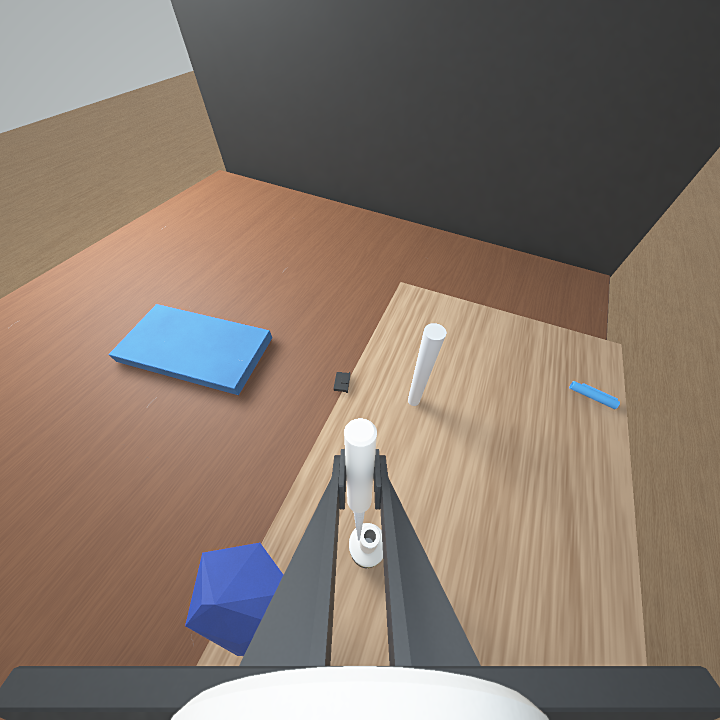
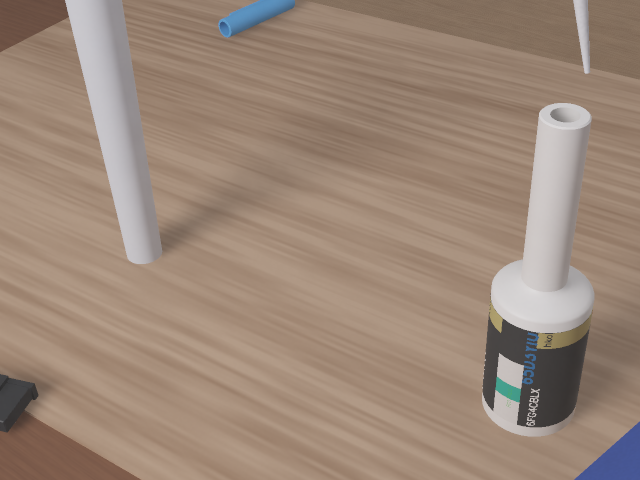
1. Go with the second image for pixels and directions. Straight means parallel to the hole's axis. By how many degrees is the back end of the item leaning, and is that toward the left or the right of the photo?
11.7°, toward the left.
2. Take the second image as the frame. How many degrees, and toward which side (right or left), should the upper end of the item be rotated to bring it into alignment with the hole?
11.7° to the right
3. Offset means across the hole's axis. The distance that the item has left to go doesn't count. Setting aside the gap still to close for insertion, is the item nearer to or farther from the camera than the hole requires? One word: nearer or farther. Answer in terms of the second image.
nearer
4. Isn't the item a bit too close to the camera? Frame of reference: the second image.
Yes
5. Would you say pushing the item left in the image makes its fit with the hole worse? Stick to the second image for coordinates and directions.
No
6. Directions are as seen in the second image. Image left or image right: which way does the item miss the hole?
Image right
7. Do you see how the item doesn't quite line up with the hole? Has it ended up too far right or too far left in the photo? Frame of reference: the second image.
It's ended up too far right.
